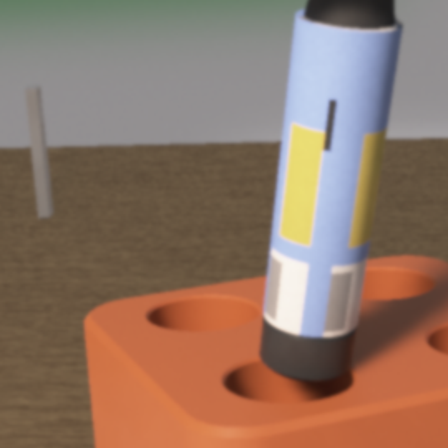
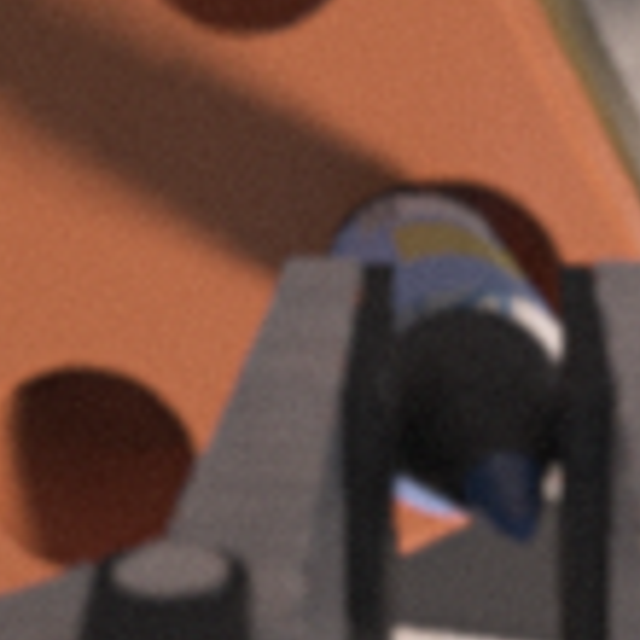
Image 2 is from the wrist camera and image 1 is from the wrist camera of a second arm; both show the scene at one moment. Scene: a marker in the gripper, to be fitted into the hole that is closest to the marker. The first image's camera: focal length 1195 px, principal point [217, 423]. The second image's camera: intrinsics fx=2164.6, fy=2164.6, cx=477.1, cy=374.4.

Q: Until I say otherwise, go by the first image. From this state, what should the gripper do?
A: Swing the marker's tail end 7 degrees left and 6 degrees farther from the camera, pivoting on its leading end. Shift the marker 3 mm left and 4 mm closer to the camera. Then push it straight in.
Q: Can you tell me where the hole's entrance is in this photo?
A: [288, 377]
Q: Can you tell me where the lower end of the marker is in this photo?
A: [304, 362]
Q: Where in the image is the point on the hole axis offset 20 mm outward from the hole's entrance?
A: [286, 268]
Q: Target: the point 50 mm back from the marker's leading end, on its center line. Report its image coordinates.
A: [341, 82]
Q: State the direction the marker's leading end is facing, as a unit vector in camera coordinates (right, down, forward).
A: [-0.08, 0.86, 0.50]
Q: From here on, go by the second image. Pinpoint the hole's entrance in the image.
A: [446, 290]
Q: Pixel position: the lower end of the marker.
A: [409, 269]
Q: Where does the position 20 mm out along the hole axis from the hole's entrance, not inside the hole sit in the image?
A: [443, 357]
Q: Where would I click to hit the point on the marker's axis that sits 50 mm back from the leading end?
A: [455, 375]
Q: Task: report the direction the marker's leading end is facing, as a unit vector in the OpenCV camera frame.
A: [-0.10, -0.21, 0.97]
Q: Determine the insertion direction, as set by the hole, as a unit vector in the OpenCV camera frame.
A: [0.00, -0.34, 0.94]
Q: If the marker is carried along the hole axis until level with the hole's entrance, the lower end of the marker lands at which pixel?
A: [409, 265]
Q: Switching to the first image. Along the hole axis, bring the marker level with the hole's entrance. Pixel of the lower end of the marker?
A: [304, 369]
